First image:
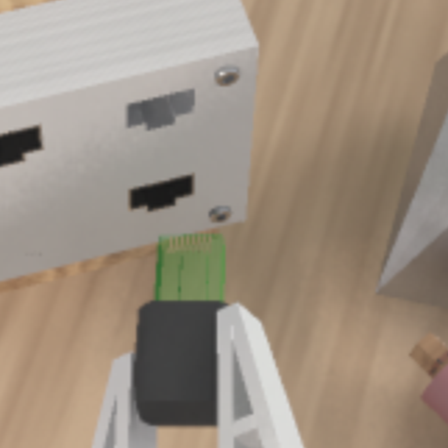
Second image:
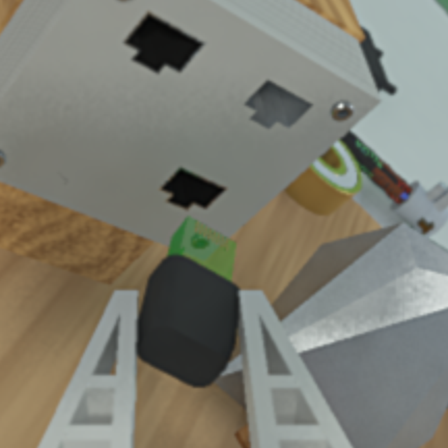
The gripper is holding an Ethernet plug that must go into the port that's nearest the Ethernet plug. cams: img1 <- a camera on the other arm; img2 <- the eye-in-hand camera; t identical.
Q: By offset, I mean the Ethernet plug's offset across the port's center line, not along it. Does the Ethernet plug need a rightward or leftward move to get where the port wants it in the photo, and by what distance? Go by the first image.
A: Leftward, 2.3 mm

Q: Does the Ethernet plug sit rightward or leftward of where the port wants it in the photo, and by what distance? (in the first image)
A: Rightward, 2.3 mm

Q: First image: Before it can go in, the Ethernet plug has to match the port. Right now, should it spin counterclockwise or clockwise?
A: clockwise

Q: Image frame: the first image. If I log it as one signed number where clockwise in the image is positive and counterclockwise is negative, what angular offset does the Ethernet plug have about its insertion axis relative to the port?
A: -7°

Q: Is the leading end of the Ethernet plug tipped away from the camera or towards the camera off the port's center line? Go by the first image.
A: Away

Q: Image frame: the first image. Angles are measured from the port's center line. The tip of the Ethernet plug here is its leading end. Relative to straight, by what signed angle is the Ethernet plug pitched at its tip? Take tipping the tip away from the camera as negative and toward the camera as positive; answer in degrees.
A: -5°

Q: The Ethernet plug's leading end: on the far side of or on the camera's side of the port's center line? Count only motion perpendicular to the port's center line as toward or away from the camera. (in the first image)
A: Far side

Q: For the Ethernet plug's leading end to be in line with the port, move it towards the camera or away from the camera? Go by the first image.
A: Towards

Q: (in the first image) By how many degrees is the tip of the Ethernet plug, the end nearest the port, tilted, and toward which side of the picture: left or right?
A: 19° to the right

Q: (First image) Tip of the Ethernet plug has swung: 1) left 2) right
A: 2
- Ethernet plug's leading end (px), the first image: (192, 243)
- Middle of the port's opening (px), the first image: (161, 192)
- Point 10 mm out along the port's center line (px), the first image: (176, 236)
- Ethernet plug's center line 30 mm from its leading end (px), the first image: (183, 391)
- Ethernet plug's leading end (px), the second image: (204, 239)
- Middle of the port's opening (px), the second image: (193, 188)
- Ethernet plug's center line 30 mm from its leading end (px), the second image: (184, 341)
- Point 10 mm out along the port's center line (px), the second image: (200, 225)
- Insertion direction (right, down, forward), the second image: [-0.11, -0.79, 0.60]
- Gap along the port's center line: 10.8 mm
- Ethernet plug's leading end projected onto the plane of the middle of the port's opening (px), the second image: (196, 200)
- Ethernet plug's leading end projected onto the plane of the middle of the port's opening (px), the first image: (175, 195)

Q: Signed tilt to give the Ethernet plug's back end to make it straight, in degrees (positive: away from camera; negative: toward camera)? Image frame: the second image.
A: +15°

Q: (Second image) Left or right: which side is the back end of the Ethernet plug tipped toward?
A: Left

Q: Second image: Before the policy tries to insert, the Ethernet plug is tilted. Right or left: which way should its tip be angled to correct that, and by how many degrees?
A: Left, 13 degrees
